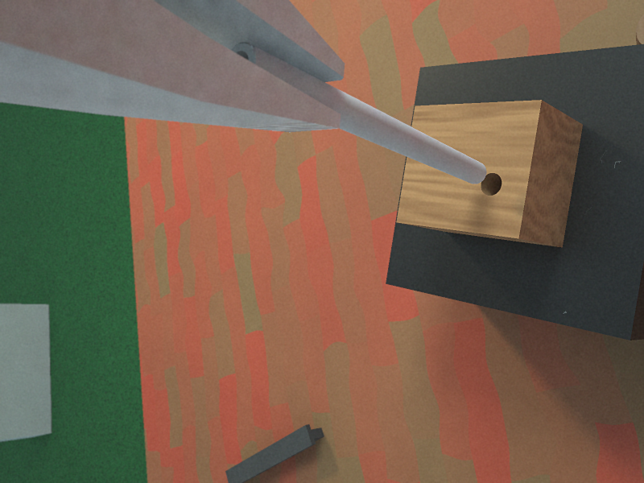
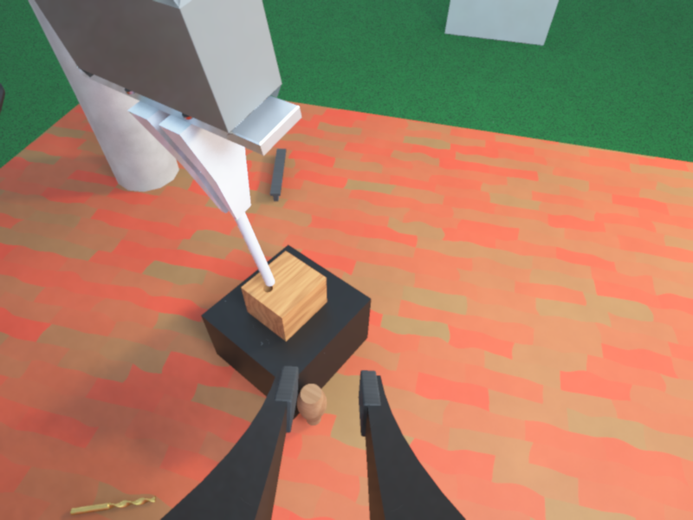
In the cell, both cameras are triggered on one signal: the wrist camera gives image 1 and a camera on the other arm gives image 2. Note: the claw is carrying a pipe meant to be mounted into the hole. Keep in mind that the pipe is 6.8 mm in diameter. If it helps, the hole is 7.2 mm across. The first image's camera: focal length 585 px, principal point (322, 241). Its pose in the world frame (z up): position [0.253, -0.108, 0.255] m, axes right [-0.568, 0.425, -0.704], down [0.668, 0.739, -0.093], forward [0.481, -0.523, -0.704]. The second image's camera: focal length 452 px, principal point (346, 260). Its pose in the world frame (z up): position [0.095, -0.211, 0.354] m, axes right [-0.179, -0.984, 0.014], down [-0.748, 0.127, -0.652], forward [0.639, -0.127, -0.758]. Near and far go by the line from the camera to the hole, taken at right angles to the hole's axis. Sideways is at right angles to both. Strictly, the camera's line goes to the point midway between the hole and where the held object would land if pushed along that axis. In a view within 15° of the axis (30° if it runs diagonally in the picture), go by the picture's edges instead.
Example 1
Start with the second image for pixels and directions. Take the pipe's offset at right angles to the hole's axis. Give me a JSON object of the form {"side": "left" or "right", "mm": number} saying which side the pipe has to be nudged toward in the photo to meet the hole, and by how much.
{"side": "left", "mm": 2.2}
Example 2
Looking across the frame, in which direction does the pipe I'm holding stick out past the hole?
To the right.
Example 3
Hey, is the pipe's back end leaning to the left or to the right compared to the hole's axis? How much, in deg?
8° left
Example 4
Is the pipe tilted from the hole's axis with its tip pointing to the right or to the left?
right
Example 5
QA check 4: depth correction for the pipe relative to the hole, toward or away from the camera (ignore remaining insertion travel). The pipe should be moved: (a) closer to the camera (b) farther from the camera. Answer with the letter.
b
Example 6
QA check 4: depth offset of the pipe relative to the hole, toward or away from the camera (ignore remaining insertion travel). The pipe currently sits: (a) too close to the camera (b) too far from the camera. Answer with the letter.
a
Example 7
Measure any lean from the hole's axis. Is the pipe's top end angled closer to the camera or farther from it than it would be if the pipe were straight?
It's angled closer to the camera.
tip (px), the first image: (475, 172)
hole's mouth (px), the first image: (491, 184)
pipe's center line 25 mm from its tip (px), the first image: (441, 157)
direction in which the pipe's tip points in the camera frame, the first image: [0.58, 0.07, 0.81]
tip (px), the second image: (270, 282)
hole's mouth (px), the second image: (268, 288)
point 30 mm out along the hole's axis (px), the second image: (262, 261)
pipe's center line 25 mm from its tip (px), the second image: (261, 263)
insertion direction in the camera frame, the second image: [-0.01, 0.65, 0.76]
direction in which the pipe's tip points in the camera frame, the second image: [0.09, 0.54, 0.84]
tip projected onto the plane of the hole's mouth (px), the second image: (271, 288)
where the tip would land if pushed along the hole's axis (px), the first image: (488, 177)
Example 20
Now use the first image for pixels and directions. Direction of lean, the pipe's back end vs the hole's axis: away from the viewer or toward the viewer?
toward
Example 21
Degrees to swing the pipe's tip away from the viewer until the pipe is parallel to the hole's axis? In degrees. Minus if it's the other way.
-9
